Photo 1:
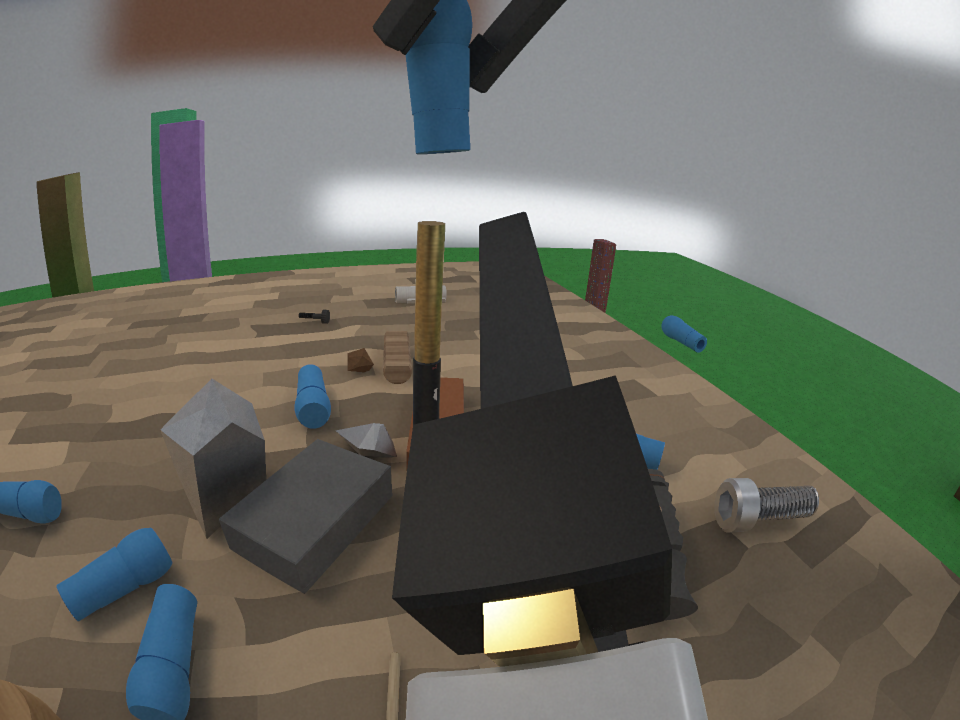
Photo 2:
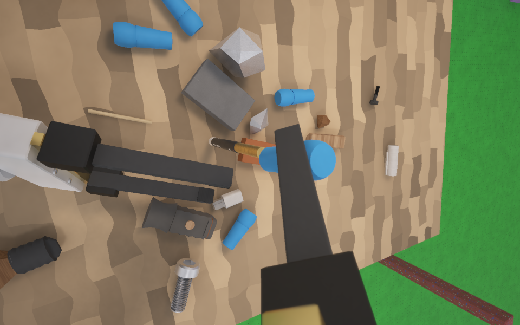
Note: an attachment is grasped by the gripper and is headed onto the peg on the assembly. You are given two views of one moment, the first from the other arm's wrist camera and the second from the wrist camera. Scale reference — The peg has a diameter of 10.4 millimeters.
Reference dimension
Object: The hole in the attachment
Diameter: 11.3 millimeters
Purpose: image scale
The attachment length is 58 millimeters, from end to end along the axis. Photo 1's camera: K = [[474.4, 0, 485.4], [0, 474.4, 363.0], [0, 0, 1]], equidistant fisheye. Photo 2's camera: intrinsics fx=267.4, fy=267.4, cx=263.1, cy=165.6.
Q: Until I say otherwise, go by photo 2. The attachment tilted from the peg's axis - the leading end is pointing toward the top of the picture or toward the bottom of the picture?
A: Down

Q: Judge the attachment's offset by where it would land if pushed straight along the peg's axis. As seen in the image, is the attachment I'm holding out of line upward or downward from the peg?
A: downward

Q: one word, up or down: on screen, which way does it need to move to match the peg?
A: up

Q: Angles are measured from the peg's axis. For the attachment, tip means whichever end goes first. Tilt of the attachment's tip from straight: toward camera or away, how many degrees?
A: Toward, 3°

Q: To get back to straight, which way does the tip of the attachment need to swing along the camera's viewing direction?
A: Away from the camera

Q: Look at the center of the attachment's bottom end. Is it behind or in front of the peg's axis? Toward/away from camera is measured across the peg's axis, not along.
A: In front
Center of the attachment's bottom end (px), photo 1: (443, 152)
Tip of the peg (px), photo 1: (431, 223)
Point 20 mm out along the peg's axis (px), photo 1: (434, 169)
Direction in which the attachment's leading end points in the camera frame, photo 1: [0.05, 0.92, 0.39]
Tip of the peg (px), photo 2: (262, 153)
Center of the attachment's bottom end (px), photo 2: (269, 159)
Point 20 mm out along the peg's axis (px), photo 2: (273, 155)
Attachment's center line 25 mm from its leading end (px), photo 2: (289, 159)
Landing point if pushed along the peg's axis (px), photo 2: (254, 155)
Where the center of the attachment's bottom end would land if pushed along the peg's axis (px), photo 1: (439, 226)

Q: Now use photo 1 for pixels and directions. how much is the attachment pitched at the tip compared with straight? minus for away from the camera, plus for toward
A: +3°

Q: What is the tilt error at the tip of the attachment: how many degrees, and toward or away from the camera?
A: 3° toward the camera

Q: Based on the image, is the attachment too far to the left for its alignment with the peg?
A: No

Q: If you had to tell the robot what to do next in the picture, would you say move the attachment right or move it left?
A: I'd say move it left.
